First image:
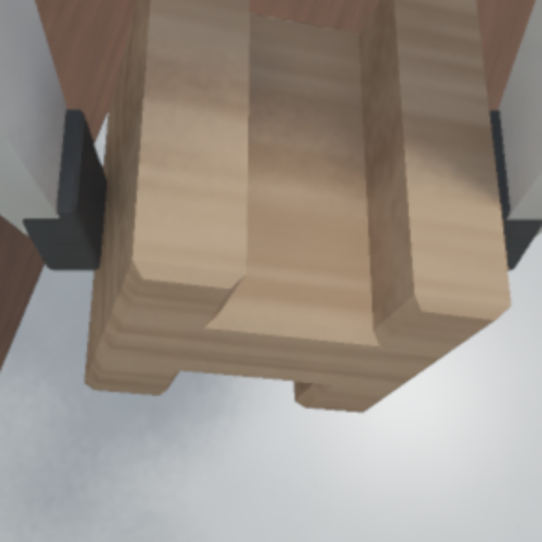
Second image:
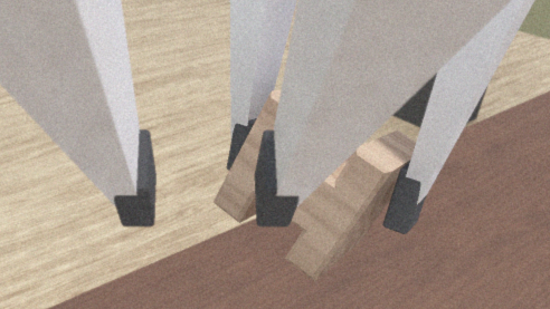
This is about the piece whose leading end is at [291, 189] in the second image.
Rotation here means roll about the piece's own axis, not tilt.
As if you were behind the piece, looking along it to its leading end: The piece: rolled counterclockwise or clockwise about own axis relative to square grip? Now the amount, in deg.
17° counterclockwise
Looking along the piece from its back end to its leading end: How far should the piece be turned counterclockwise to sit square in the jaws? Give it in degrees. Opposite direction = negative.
-17
